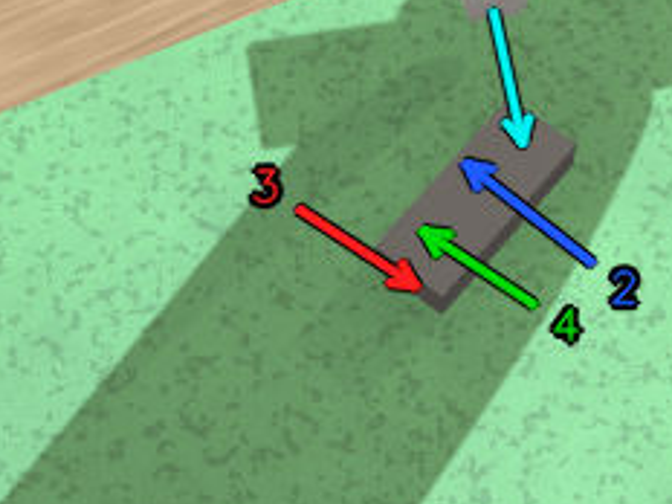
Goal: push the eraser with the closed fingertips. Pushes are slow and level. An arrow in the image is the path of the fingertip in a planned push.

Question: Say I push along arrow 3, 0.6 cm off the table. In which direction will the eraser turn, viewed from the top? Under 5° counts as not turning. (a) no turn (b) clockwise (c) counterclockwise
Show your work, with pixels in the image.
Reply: The push goes from (299, 209) to (415, 285).
In the image, it goes mostly right.
The center of mass is at (476, 204).
The push's line passes below the center of mass.
Pushing right, below the center of mass, turns it counterclockwise.
Answer: c
